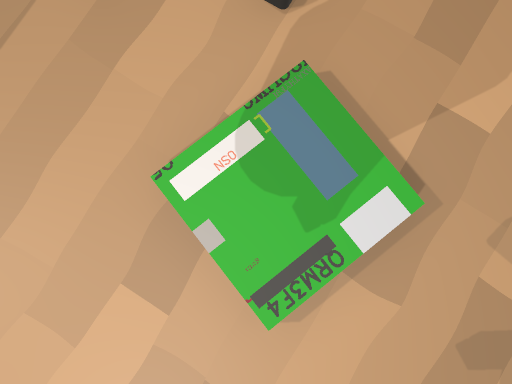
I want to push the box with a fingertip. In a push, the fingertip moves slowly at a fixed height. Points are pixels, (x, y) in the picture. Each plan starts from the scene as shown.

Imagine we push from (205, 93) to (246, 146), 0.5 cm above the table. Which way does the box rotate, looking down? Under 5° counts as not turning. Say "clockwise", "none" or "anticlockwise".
none

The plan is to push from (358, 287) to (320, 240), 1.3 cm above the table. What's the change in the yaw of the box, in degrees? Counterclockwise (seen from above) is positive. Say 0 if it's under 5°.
0

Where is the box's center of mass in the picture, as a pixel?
(285, 192)

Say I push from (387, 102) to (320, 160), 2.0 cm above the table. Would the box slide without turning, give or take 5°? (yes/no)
yes

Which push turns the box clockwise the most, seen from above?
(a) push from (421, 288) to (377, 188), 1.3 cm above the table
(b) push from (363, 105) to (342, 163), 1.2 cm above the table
(b)
